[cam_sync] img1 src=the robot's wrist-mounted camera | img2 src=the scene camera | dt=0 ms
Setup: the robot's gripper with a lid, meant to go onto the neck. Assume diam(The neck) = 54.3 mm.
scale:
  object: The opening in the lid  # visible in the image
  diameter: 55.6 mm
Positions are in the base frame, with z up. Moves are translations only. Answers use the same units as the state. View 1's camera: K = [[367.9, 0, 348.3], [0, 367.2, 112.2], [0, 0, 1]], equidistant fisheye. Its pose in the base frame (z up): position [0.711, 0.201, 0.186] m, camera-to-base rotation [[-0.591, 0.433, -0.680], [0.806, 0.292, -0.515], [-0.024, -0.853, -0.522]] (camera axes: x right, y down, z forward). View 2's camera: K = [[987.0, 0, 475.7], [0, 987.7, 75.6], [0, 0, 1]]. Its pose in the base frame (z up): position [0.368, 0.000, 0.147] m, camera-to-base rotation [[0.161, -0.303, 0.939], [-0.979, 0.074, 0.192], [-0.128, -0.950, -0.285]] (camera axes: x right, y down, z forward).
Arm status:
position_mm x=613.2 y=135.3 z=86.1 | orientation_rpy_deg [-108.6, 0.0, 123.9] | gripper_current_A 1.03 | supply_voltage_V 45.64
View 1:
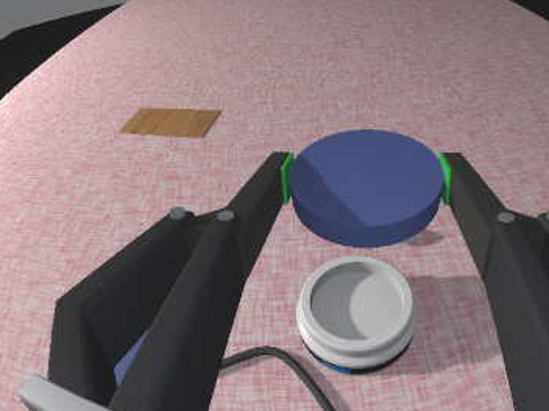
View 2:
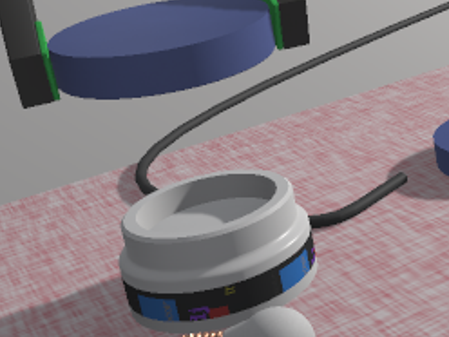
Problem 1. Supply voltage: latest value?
45.64 V
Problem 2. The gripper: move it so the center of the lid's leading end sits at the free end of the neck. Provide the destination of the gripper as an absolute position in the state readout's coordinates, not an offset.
x=632.4 y=143.7 z=34.3
